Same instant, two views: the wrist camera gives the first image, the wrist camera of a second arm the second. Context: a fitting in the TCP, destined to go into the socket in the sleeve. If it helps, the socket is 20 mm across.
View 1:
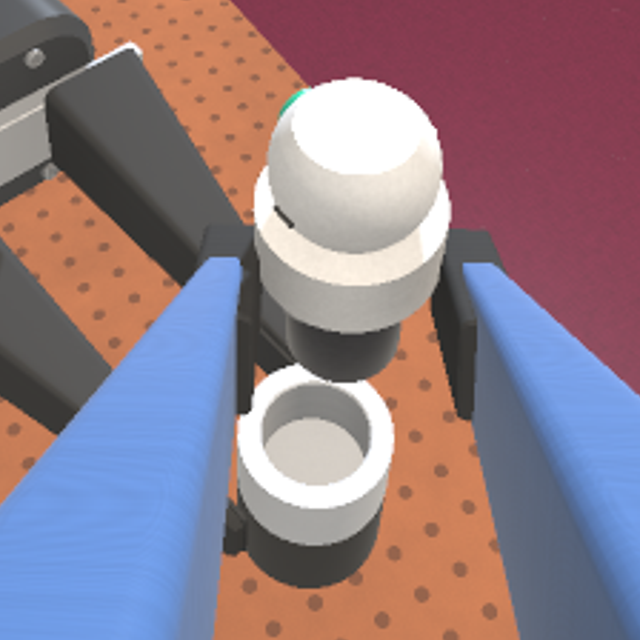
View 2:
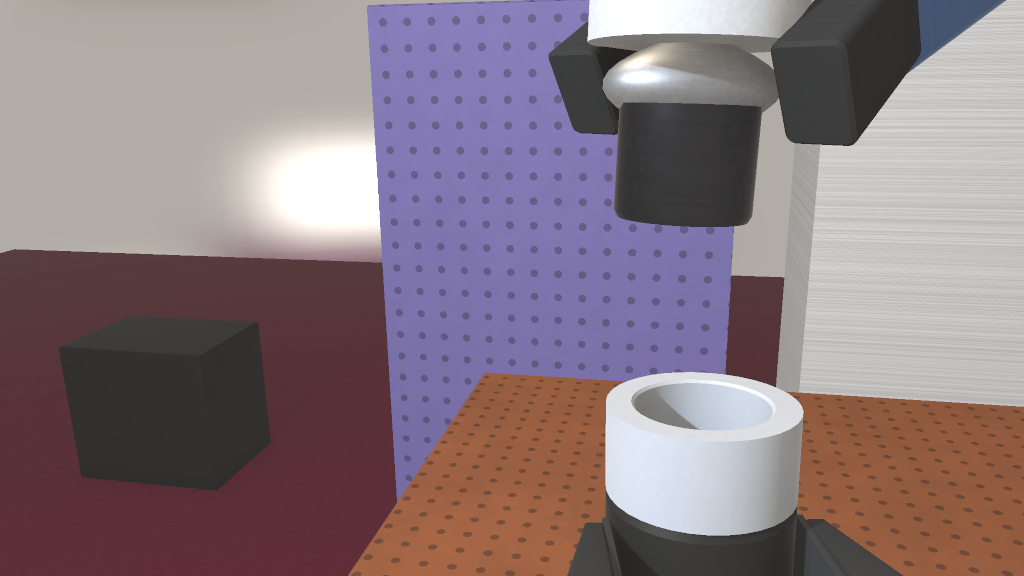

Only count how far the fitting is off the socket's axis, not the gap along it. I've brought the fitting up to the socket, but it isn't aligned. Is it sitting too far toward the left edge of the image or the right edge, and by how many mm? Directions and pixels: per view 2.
The left edge, 3.7 mm
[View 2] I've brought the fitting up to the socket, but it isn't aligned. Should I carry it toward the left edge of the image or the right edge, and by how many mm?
The right edge, 3.7 mm
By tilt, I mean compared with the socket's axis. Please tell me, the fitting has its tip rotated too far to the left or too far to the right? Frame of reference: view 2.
Too far to the left.
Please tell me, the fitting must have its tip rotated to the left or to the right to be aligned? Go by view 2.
To the right.
